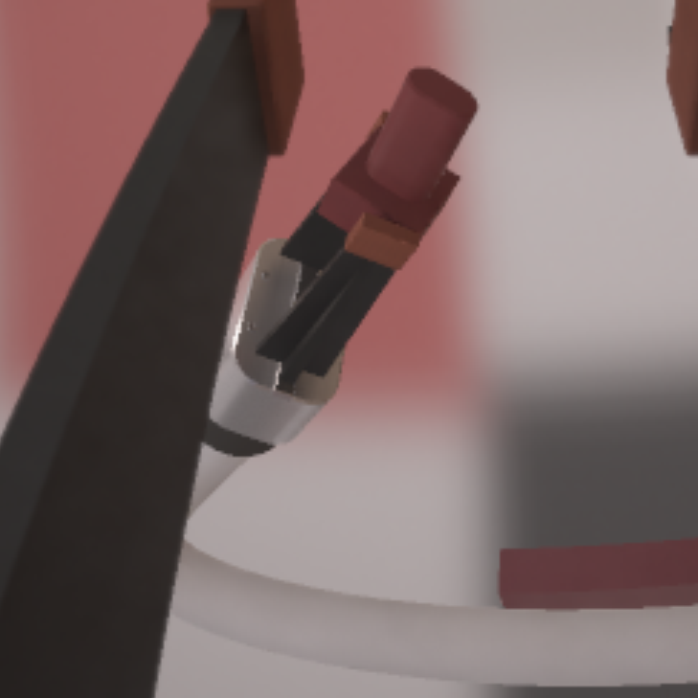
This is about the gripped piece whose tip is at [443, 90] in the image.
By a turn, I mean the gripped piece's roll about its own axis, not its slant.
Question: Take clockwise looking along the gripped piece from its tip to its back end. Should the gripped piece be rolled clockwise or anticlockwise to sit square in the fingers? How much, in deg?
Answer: 21° anticlockwise
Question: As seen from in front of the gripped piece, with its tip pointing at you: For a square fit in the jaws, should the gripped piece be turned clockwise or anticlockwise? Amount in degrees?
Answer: 21° anticlockwise
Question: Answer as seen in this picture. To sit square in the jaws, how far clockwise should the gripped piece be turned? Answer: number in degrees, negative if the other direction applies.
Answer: -21
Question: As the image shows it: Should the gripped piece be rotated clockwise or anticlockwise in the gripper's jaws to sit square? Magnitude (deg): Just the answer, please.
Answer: 21° anticlockwise
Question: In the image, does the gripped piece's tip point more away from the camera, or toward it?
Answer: Toward
